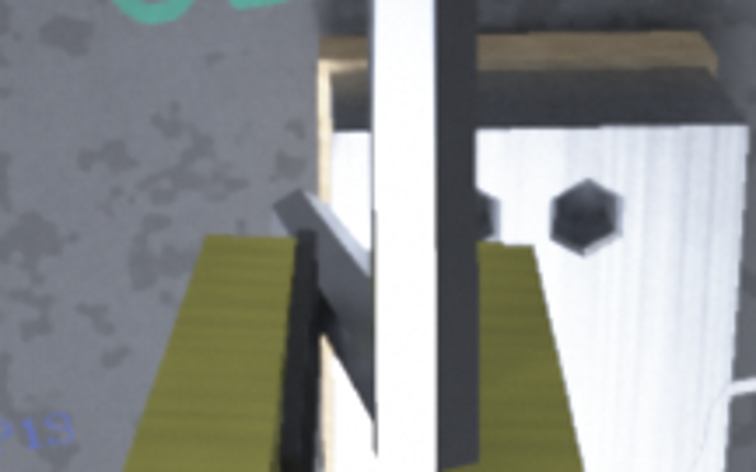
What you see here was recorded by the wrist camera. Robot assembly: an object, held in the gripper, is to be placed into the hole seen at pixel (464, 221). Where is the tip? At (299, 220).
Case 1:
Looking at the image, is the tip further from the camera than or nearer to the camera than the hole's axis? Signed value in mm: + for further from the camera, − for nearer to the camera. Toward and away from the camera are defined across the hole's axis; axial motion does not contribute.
-5
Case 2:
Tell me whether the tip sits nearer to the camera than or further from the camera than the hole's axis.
Nearer
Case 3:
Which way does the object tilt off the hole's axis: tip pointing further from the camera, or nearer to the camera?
Further
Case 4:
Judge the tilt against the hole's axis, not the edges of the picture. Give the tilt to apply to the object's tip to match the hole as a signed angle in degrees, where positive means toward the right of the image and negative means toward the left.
+7°
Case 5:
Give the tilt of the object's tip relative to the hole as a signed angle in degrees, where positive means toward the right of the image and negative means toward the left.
-7°
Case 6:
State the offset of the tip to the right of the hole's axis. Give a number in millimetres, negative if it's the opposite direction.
-16
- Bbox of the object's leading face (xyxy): [270, 189, 328, 251]
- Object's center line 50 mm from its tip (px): (367, 320)
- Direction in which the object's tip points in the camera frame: [-0.16, -0.01, 0.99]
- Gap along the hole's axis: 8 mm
